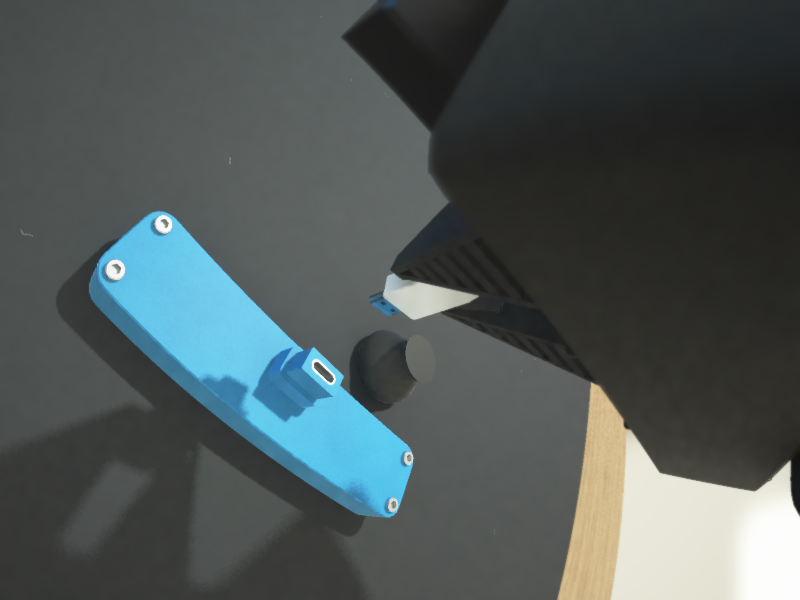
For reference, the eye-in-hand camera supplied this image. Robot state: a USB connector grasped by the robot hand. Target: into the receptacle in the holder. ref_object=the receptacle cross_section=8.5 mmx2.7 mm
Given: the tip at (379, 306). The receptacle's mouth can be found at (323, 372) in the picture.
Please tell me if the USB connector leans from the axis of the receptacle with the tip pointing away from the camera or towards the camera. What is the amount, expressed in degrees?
0.0°
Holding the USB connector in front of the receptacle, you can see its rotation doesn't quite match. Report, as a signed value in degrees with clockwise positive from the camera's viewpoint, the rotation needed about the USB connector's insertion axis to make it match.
+14.5 degrees
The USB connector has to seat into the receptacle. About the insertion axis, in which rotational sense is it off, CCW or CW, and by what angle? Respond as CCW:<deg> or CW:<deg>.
CCW:14.5
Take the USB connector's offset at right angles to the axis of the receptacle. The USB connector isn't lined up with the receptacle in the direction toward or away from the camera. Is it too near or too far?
Too far
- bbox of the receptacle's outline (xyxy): [313, 361, 333, 383]
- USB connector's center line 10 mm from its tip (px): (409, 295)
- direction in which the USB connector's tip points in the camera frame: [-0.76, 0.28, 0.59]
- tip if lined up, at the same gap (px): (383, 357)
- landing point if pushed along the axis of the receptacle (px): (321, 327)
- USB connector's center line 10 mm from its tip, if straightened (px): (409, 295)
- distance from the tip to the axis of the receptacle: 13.4 mm
